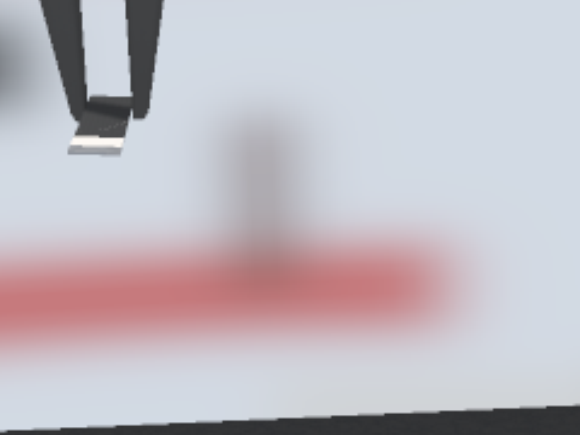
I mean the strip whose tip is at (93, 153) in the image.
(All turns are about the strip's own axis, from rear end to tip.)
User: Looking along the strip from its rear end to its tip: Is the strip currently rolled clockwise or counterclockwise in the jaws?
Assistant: counterclockwise
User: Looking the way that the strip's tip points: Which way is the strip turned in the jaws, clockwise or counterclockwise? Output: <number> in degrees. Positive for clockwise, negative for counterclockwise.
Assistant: -5
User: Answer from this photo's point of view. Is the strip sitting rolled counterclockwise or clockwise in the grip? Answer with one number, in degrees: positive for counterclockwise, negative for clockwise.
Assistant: -5
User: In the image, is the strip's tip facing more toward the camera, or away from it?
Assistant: toward
